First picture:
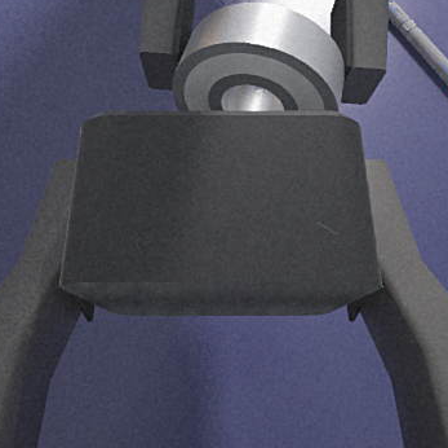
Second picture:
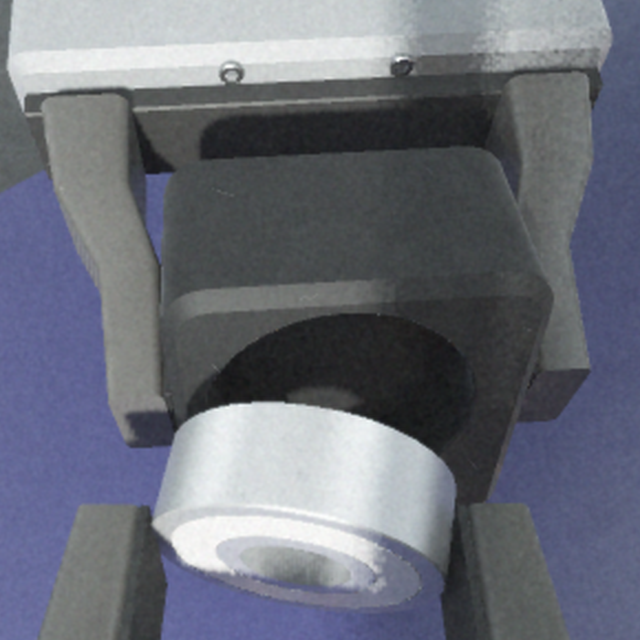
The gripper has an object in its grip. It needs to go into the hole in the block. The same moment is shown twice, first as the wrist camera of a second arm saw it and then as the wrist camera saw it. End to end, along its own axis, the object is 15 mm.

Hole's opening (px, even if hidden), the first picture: [229, 156]
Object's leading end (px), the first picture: [252, 107]
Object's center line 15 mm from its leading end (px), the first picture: [263, 68]
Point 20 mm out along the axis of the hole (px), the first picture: [229, 89]
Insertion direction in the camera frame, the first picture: [0.00, 0.91, -0.42]
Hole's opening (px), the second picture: [340, 414]
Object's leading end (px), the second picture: [312, 475]
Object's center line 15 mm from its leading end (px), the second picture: [295, 565]
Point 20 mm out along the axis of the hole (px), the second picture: [354, 512]
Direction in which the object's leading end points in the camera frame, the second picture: [0.18, -0.88, 0.44]
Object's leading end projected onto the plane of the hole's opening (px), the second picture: [304, 411]
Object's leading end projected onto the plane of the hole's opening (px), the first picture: [253, 154]
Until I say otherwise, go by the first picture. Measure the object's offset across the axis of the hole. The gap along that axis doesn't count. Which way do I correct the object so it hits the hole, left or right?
left
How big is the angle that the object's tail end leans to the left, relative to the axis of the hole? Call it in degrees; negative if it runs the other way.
-14
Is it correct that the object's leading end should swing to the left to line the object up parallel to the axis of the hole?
No
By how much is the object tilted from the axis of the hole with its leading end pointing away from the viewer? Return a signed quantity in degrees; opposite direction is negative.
-13
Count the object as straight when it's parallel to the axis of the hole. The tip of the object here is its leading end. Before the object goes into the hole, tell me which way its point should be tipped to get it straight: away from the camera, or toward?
Away
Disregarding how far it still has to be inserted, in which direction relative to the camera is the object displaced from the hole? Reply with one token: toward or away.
toward
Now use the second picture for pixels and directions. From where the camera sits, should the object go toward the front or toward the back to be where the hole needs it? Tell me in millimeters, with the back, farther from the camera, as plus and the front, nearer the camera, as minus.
+2 mm
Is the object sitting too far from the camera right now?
No
